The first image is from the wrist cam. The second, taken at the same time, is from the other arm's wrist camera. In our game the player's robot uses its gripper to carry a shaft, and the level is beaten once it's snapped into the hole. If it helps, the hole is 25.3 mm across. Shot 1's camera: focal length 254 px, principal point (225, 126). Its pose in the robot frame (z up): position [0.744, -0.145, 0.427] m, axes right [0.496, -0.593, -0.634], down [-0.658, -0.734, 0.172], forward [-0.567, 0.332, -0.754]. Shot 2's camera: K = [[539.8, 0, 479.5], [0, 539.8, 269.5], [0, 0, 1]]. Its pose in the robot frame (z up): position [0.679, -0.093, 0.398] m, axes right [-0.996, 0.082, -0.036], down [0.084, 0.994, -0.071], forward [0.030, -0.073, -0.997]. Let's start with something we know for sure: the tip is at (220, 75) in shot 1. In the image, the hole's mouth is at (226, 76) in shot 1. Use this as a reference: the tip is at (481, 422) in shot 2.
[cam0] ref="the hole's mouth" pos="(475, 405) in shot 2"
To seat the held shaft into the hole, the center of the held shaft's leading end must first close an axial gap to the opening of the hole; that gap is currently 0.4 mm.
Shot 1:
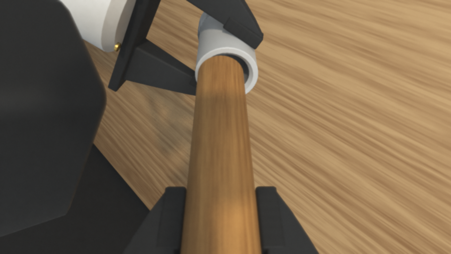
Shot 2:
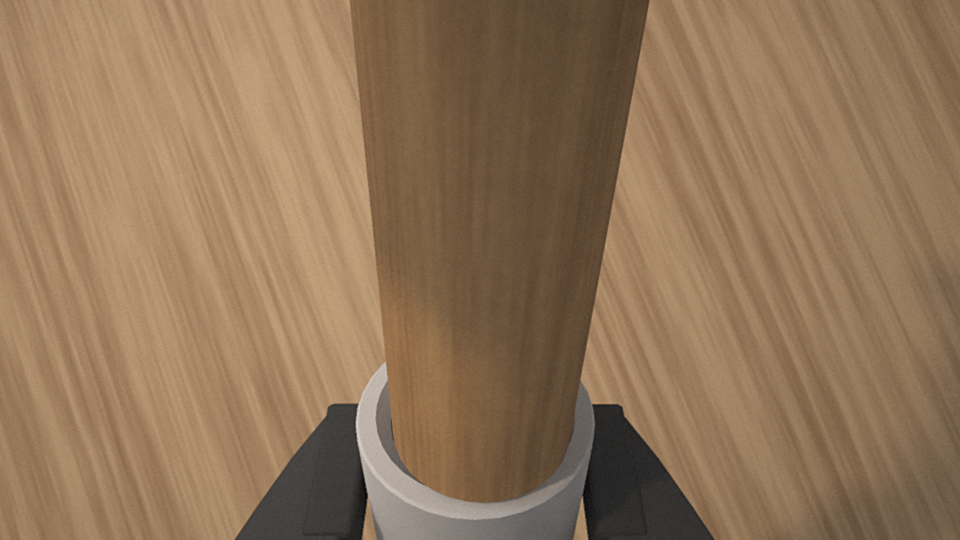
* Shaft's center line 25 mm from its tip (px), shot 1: (220, 107)
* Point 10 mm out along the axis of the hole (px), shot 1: (226, 87)
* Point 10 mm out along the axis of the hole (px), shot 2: (475, 356)
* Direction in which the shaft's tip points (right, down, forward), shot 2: [-0.02, 0.83, 0.56]
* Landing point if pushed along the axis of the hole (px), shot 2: (481, 424)
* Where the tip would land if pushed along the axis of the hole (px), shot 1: (220, 74)
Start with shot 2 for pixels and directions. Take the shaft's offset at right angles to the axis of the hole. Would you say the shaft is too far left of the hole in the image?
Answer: No
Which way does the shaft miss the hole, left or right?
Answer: right
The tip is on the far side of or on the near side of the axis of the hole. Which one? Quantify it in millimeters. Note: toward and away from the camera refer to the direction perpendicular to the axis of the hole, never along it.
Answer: 3 mm to the near side
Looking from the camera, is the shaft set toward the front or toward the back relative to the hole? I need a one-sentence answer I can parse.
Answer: It is set toward the front.
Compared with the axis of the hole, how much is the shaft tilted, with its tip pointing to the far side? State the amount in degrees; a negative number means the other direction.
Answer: -1
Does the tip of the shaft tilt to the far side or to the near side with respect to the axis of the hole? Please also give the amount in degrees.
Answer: 1 degree to the near side
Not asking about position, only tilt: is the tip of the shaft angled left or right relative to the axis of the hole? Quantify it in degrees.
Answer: 1 degree left
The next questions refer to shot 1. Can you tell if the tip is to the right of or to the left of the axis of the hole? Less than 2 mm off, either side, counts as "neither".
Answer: Left
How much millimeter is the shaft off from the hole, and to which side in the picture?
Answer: 3 mm to the left
